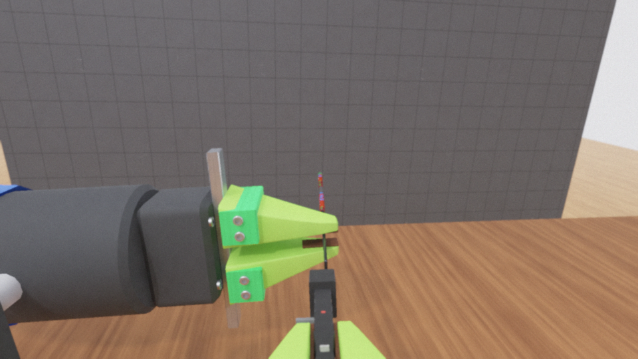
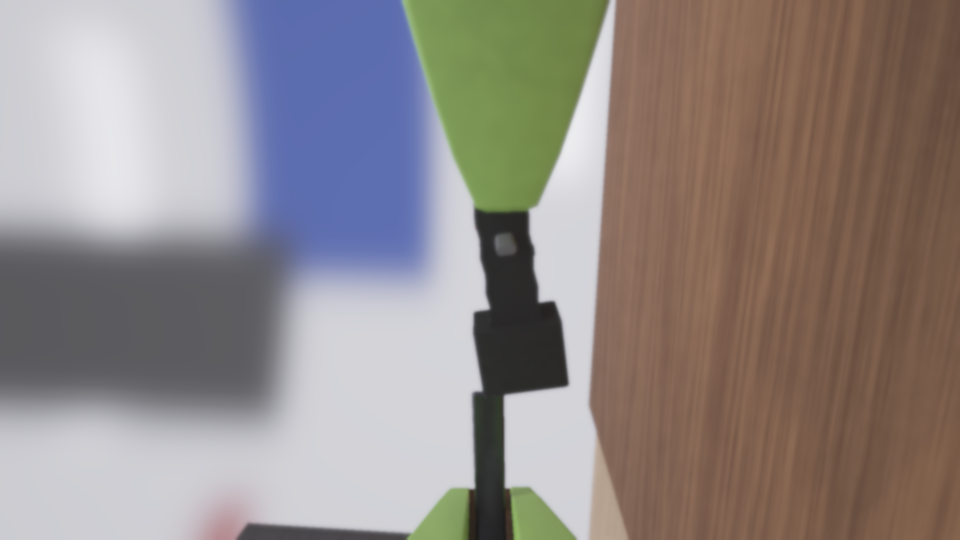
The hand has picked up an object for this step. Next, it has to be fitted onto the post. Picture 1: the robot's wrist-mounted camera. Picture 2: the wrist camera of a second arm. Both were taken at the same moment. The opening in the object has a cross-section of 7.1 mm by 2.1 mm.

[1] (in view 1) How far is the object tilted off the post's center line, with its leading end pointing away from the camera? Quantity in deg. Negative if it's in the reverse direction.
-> 7
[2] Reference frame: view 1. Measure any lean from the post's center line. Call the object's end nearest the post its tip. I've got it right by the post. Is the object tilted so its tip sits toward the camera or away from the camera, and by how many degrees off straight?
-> Tip away from the camera, 7°
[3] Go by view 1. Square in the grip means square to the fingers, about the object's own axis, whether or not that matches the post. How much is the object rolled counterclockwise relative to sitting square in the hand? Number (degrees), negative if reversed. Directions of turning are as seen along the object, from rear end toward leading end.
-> 0
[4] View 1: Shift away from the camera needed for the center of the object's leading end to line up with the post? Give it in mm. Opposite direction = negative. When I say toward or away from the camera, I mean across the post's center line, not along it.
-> -7.0
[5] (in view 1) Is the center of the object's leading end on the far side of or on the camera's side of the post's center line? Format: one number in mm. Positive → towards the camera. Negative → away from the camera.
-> -7.0
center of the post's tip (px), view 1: (325, 267)
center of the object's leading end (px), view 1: (322, 286)
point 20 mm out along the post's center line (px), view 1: (327, 293)
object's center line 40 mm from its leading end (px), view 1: (324, 339)
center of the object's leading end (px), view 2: (524, 378)
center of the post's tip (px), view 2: (487, 391)
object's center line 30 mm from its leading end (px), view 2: (503, 226)
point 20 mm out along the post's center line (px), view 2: (485, 297)
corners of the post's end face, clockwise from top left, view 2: (471, 390), (504, 389), (504, 393), (471, 394)
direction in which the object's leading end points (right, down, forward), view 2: [0.15, 0.94, 0.31]
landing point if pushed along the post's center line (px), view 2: (524, 396)
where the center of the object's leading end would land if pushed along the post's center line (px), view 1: (322, 281)
